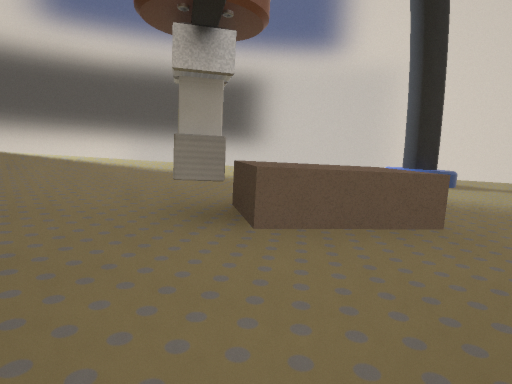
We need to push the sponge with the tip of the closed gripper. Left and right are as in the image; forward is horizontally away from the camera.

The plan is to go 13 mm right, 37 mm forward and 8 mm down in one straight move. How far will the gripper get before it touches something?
About 22 mm
